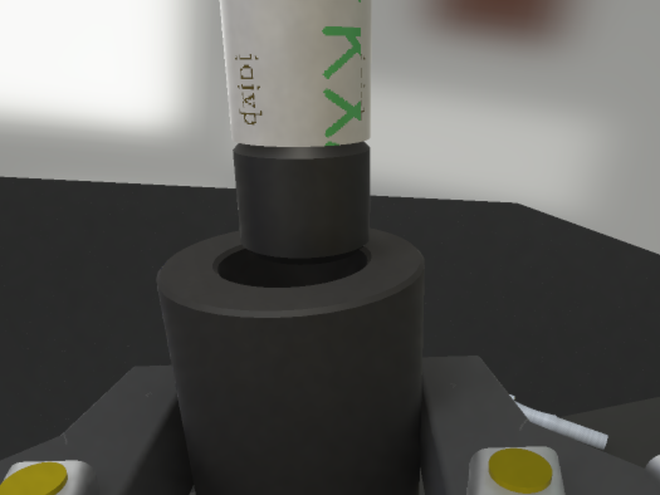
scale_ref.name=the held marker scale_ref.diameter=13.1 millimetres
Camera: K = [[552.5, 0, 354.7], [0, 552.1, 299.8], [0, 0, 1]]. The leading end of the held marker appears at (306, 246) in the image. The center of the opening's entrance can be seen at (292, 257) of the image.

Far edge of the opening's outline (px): (292, 236)
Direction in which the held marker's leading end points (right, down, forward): [0.00, 0.92, 0.40]
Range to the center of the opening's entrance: 5.5 cm
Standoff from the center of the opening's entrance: 0.3 mm
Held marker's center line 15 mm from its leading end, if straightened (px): (295, 91)
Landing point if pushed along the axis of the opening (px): (306, 249)

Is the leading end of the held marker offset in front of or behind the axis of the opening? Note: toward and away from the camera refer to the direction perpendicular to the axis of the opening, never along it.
Behind

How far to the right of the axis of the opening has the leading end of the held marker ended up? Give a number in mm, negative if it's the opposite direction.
+1.4

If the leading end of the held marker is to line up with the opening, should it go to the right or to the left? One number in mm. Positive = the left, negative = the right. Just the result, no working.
+1.4

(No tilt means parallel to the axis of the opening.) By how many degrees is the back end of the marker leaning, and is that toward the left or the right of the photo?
2°, toward the right.

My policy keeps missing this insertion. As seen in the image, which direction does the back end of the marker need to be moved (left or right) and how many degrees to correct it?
Left, 2 degrees
